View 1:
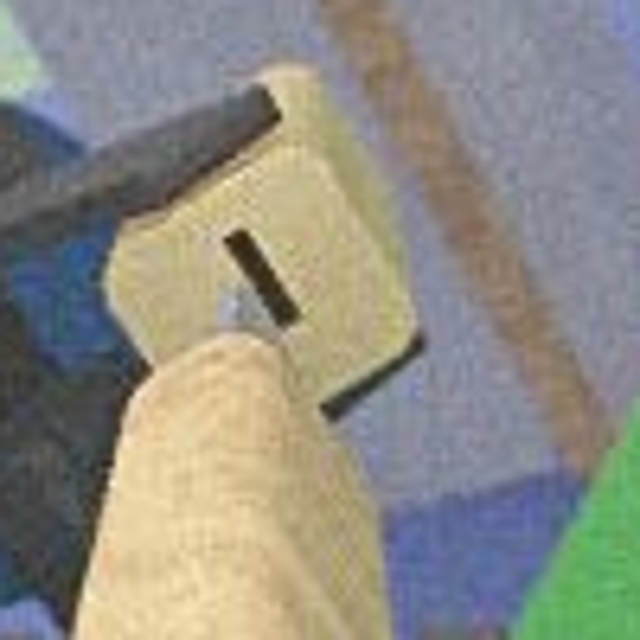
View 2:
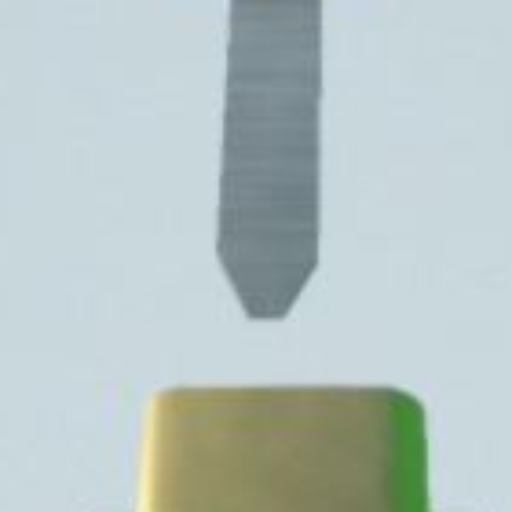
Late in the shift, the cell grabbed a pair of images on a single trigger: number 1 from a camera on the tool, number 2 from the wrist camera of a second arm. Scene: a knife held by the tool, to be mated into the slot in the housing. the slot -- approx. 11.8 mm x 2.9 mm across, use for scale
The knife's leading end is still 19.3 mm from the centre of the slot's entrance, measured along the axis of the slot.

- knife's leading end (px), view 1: (261, 311)
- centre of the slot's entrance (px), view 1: (263, 279)
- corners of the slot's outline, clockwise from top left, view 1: (221, 240), (244, 225), (304, 317), (281, 332)
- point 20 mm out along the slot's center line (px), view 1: (260, 320)
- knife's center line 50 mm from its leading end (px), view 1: (254, 449)
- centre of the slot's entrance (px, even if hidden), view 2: (267, 474)
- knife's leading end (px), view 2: (265, 317)
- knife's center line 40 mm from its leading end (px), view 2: (275, 42)
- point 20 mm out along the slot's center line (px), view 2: (271, 309)
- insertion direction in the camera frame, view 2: [0.00, 0.88, -0.47]
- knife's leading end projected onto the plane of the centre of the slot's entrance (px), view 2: (260, 477)
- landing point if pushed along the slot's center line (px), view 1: (263, 272)

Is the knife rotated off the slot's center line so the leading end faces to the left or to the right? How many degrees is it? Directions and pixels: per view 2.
0°

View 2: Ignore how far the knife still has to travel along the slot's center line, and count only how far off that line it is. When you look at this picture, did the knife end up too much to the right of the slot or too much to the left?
left
